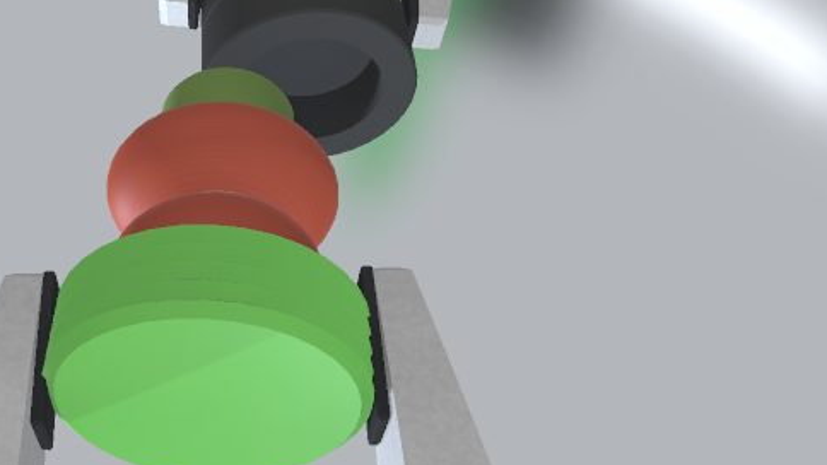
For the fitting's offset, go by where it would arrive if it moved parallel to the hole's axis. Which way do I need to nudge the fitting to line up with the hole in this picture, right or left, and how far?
Right, 12 mm

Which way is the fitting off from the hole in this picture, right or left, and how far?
Left, 12 mm

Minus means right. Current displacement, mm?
12 mm

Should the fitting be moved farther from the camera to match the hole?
Yes

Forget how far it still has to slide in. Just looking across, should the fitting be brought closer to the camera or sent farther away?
farther away

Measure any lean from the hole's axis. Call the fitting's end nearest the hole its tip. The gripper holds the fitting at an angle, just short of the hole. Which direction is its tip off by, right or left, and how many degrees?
Right, 4 degrees

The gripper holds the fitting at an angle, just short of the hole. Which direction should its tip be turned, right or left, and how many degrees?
Left, 4 degrees

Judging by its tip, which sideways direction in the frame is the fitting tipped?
Right

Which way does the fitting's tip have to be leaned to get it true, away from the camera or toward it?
Toward
